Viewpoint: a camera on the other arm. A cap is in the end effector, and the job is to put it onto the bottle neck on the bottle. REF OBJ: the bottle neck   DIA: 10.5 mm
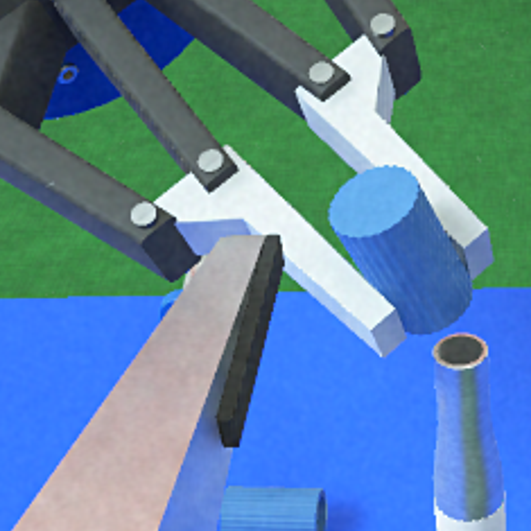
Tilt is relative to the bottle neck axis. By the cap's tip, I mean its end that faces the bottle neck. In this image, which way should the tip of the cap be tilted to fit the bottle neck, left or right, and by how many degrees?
Left, 17.9 degrees
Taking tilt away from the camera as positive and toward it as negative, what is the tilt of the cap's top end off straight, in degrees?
-10.8°
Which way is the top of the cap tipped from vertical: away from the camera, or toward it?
toward
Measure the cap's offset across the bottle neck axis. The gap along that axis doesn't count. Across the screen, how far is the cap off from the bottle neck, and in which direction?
4.6 mm to the left
